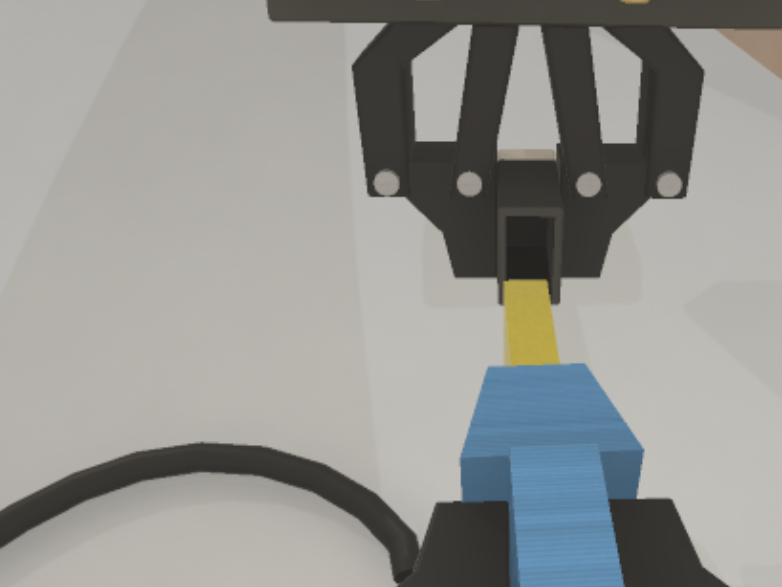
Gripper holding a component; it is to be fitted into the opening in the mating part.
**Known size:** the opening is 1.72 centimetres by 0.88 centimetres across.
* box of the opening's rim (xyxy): [505, 216, 555, 299]
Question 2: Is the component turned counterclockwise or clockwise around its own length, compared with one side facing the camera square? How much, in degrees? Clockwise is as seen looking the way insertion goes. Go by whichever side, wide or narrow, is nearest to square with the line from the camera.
clockwise, 6°
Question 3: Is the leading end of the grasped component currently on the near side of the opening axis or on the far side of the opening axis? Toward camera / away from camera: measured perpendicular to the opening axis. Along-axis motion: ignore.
near side
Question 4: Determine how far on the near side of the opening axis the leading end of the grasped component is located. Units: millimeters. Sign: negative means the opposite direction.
2.5
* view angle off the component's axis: 38°
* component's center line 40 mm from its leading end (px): (546, 516)
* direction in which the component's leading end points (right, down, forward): [-0.09, -0.65, 0.75]
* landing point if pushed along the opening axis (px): (520, 247)
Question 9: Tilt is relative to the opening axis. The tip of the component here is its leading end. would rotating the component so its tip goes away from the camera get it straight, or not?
yes
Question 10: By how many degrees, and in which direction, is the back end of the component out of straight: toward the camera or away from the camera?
6°, away from the camera
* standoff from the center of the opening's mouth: 23.4 mm
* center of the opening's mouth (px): (529, 259)
